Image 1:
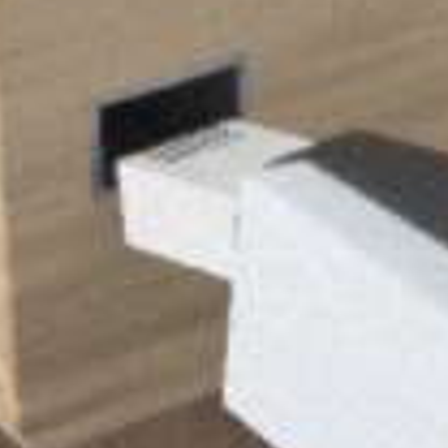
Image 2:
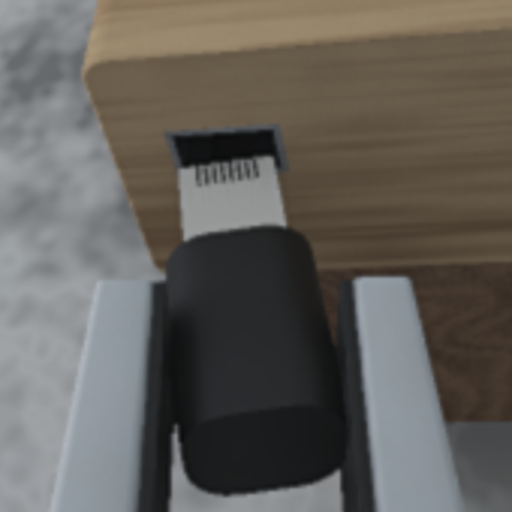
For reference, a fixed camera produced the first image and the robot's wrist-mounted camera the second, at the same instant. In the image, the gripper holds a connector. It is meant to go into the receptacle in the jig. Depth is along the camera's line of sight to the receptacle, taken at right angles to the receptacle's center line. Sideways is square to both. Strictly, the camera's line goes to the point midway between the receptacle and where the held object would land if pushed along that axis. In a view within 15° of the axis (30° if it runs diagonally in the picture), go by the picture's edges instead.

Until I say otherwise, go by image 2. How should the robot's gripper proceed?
Tilt the connector's rear end 8° left and 14° farther from the camera, pivoting on its tip. Twist it 4° counterclockwise, as seen from its rear end. Shift the connector 3.8 mm closer to the camera. Then push it straight in.
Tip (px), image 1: [179, 180]
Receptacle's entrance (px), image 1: [171, 126]
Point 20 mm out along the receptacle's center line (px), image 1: [317, 244]
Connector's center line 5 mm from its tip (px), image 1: [223, 193]
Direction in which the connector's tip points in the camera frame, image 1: [-0.78, -0.23, 0.58]
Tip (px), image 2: [228, 182]
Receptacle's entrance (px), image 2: [227, 151]
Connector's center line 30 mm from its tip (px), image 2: [254, 372]
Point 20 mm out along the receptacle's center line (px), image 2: [216, 294]
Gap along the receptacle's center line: 1.7 mm
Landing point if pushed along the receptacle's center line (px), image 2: [229, 171]
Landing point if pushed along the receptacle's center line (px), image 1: [167, 170]
